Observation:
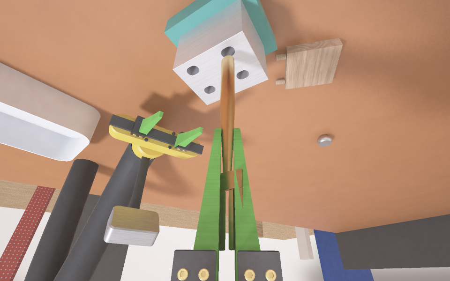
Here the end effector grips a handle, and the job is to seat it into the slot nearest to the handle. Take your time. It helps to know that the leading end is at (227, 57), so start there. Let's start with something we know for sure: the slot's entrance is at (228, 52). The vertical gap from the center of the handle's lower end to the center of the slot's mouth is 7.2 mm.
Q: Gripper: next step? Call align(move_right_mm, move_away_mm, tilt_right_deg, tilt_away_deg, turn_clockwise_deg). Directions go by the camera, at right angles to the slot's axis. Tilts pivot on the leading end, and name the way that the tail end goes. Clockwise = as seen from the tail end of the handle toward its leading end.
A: align(0.1, 0.0, 0, 0, 0)

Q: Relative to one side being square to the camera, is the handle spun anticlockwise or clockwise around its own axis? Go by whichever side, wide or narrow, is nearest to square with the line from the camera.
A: anticlockwise

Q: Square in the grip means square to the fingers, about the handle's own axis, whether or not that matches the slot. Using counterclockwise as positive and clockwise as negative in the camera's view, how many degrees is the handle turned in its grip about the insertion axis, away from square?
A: +30°

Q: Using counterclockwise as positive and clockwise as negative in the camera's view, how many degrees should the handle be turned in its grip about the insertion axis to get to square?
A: -30°
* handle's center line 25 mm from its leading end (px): (227, 78)
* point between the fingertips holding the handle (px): (227, 130)
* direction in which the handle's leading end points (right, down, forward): [0.01, -0.84, 0.55]
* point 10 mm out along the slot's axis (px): (227, 59)
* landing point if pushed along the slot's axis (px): (227, 52)
